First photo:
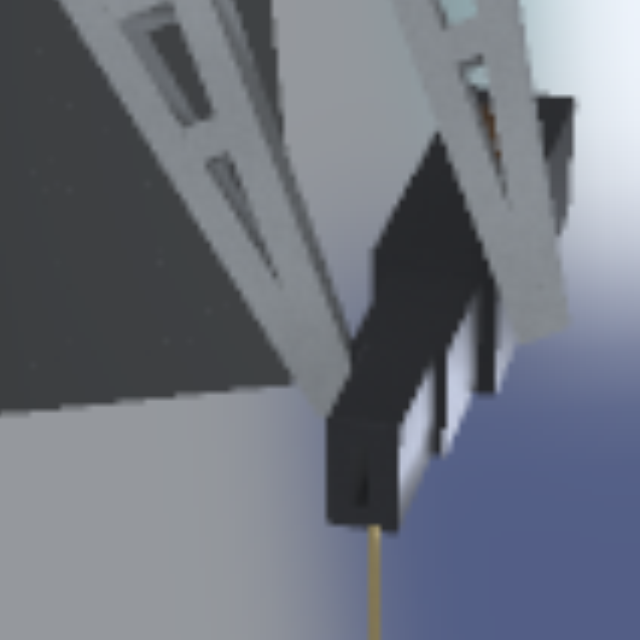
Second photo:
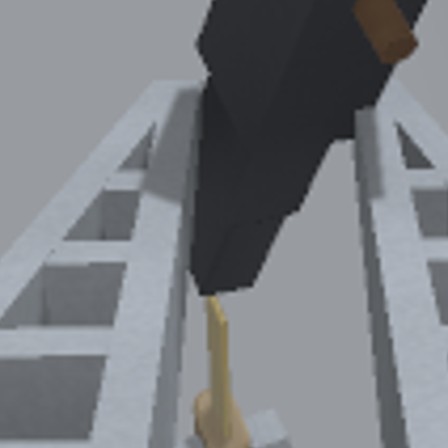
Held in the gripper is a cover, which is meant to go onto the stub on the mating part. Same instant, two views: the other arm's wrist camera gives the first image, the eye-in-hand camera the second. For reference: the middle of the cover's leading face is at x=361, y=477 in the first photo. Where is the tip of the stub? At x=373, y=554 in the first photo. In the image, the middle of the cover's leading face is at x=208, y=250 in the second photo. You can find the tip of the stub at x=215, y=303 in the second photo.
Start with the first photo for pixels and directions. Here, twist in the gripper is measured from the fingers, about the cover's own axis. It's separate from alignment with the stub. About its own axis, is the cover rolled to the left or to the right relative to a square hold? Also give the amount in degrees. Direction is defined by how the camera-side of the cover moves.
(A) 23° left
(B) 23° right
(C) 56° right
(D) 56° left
B
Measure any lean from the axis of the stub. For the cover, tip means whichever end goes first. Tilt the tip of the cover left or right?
Right
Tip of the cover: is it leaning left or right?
Left.
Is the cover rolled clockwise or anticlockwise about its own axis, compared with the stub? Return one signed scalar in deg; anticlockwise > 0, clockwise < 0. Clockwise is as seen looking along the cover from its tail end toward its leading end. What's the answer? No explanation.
2
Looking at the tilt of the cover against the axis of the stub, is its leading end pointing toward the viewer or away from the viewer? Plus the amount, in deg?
7° away
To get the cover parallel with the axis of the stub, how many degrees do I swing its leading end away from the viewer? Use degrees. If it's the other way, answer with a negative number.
-7
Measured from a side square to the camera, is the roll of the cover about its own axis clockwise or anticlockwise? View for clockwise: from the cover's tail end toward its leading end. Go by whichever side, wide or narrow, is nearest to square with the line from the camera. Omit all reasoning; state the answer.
clockwise
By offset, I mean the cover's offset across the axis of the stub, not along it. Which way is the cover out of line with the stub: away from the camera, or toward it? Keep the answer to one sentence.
It is out of line toward the camera.
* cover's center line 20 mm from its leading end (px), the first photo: x=419, y=354
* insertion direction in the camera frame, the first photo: [0.02, 0.46, -0.89]
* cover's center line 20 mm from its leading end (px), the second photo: x=261, y=127
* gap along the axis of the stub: 11 mm
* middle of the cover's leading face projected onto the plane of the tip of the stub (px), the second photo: x=211, y=313
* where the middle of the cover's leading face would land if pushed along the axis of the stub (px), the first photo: x=362, y=543
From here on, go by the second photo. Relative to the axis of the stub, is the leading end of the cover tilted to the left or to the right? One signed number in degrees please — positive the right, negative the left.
-17
